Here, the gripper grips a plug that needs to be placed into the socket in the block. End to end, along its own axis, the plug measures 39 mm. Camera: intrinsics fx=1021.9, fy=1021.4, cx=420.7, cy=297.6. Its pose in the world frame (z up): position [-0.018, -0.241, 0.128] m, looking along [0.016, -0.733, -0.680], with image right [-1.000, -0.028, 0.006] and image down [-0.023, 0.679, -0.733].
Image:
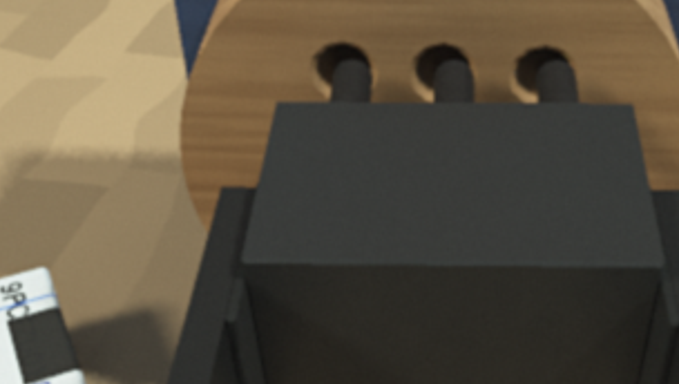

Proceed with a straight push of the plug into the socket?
No. Swing the plug's rear end 3° closer to the camera, pivoting on its leading end. Move the plug 1 mm left and 1 mm farther from the camera. Then slide it straight in.

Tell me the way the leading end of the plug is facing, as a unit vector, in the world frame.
[0.00, -1.00, 0.05]

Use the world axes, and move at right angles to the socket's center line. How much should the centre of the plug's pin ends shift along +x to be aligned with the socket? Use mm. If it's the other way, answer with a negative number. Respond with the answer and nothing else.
1

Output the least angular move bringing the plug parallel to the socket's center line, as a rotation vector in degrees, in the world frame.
[3, 0, 0]

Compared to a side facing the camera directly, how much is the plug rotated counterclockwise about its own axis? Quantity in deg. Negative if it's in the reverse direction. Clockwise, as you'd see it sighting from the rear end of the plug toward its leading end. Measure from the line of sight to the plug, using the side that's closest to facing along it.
0

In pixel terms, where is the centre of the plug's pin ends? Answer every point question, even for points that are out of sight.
[453, 119]

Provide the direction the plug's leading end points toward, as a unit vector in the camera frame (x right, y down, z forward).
[0.03, -0.71, 0.70]

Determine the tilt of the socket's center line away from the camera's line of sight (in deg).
33°

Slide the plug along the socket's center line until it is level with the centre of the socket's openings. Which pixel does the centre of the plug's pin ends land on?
[453, 111]
